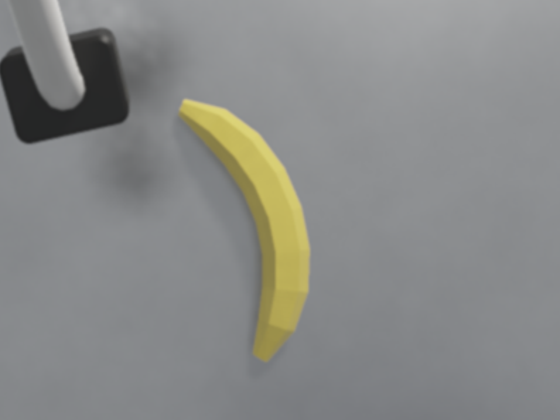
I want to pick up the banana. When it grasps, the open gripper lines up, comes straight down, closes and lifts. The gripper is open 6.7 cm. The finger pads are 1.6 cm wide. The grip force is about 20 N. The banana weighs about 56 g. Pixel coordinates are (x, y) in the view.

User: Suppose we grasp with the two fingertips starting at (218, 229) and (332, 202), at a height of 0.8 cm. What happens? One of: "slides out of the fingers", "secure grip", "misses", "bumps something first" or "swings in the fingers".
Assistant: secure grip
